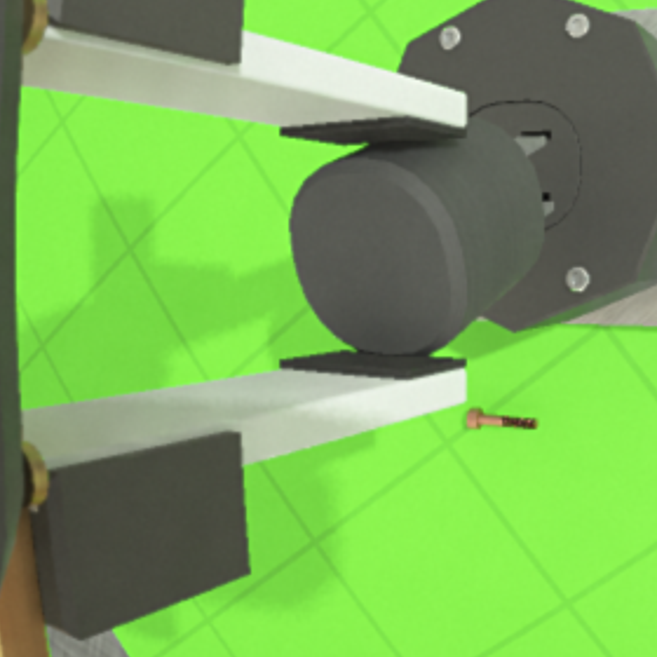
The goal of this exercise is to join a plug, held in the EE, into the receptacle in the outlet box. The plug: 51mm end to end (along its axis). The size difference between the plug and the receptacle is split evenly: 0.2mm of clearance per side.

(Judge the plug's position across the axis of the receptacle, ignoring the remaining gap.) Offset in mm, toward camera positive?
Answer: 5.8 mm

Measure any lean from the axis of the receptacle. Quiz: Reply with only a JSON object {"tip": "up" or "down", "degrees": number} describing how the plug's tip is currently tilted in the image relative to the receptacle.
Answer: {"tip": "up", "degrees": 20}

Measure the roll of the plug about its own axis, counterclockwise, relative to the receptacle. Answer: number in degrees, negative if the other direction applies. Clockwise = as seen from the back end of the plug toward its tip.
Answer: 0

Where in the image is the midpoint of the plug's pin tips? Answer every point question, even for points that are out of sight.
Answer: (510, 173)

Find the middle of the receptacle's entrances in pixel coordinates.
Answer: (512, 167)

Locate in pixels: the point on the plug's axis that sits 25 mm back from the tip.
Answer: (449, 213)

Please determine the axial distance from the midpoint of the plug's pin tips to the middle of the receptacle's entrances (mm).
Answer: 12.9

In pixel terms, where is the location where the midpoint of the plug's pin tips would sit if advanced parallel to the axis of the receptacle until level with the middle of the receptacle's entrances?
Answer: (536, 178)

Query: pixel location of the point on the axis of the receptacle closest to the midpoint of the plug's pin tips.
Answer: (485, 161)

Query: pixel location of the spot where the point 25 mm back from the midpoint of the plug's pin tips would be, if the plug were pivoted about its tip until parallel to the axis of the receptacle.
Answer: (450, 162)
